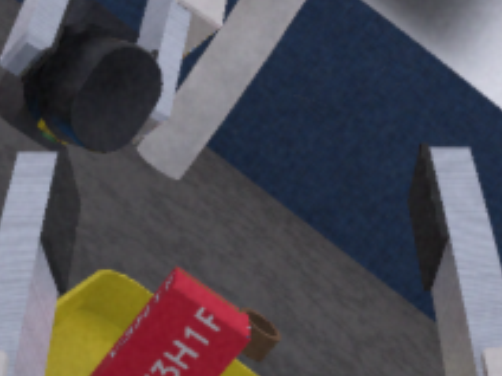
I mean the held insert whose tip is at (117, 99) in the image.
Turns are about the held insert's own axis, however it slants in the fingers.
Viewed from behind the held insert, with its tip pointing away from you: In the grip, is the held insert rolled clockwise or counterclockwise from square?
counterclockwise
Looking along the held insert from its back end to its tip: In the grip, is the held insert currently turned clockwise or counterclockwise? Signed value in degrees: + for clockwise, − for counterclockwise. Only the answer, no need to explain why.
-4
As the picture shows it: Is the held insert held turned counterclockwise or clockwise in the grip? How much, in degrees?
clockwise, 4°
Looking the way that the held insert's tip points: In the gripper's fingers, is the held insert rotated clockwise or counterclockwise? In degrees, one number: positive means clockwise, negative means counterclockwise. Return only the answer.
-4
